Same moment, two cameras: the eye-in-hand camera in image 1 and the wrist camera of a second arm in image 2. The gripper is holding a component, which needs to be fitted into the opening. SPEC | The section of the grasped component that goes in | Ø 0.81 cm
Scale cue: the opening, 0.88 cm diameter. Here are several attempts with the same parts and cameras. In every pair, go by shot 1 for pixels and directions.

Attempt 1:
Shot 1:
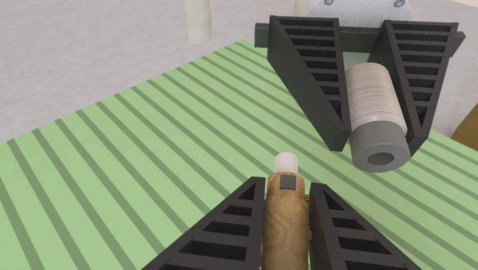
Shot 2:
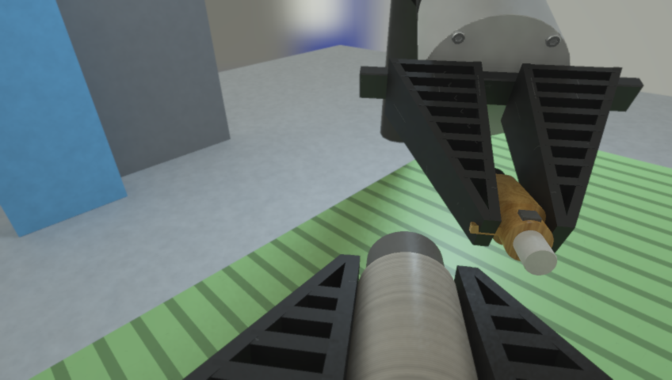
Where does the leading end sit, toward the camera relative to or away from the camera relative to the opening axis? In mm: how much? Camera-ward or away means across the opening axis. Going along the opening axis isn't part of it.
toward, 11.1 mm

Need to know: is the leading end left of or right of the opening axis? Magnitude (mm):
left, 32.8 mm

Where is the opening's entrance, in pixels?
x=380, y=159

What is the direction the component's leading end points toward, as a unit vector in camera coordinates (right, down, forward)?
[0.13, -0.78, 0.61]

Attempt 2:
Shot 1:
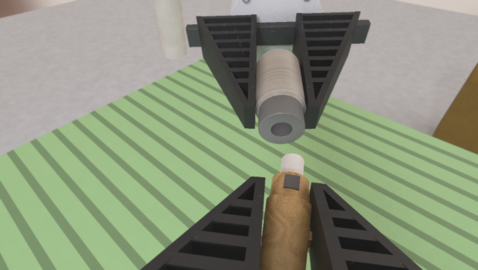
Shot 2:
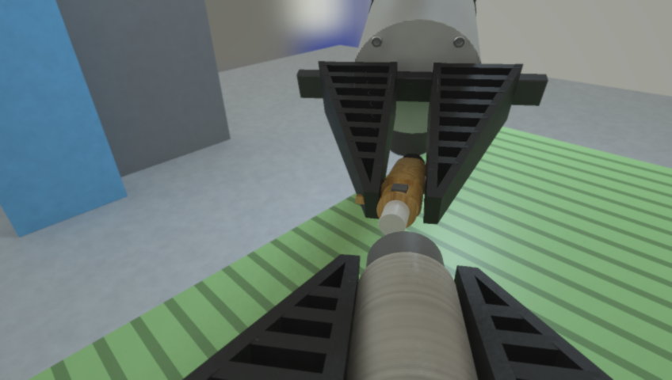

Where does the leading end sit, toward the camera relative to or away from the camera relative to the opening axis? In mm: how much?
toward, 0.9 mm

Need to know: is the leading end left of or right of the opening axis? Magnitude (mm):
right, 3.5 mm

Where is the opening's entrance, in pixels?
x=281, y=129

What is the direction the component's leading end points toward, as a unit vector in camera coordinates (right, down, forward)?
[0.22, -0.75, 0.63]

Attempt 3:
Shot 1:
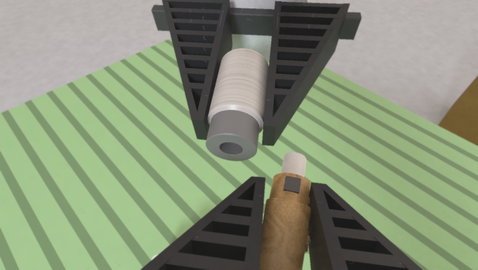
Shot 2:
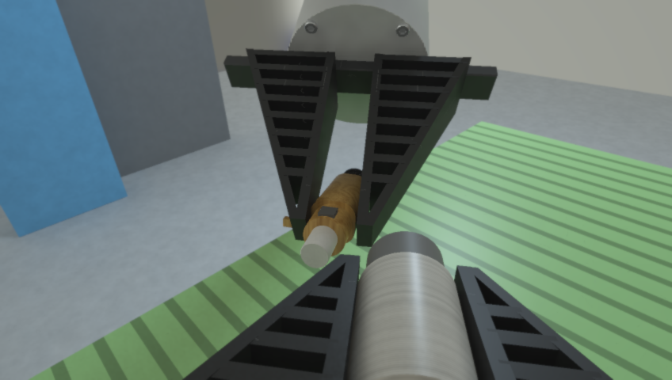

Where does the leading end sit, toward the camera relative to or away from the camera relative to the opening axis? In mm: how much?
away, 0.9 mm

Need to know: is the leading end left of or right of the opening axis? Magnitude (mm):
right, 23.7 mm

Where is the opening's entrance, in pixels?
x=231, y=148

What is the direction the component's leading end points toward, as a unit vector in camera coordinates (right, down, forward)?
[0.24, -0.82, 0.53]
